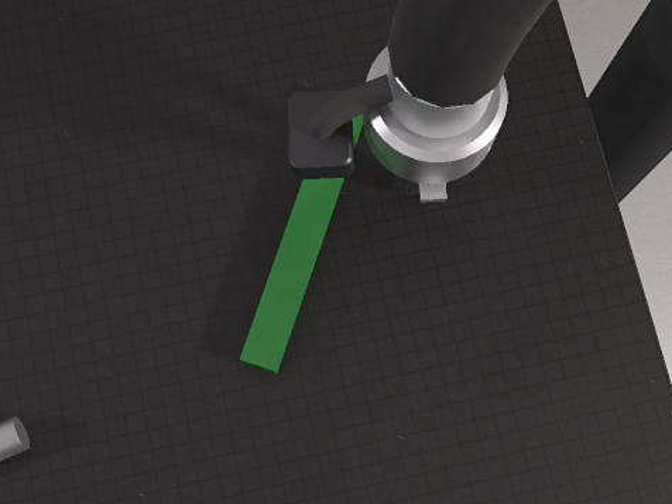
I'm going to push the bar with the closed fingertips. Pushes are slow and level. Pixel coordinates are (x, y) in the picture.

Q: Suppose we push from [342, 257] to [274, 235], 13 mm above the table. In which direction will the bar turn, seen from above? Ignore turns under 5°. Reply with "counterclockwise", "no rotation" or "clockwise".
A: clockwise

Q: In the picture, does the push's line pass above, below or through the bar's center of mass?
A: Below it
